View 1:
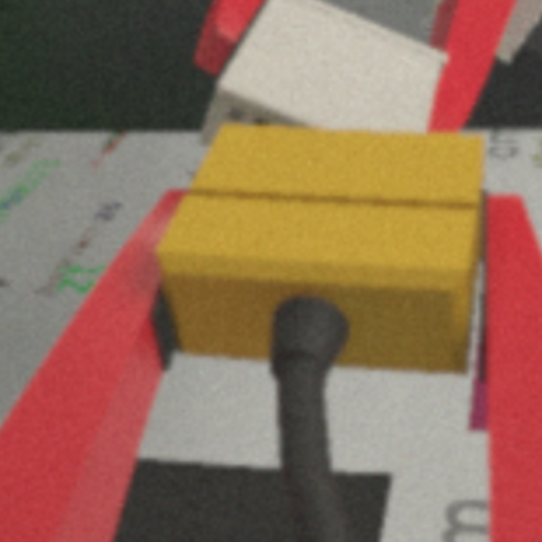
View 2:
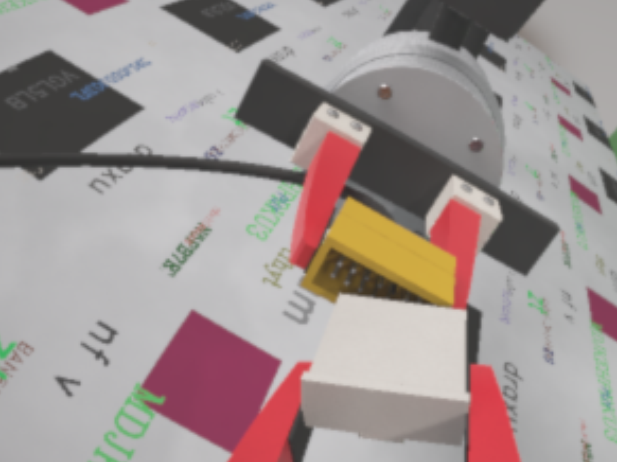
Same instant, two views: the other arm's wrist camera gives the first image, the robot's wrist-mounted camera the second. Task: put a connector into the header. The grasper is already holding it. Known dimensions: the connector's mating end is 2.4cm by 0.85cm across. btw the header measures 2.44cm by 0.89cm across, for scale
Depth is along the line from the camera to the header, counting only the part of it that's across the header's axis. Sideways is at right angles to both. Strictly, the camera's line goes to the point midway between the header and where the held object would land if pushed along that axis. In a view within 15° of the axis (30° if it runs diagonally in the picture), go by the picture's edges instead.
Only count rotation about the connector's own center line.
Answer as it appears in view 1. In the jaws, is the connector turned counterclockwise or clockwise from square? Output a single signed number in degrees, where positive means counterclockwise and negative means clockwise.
+8
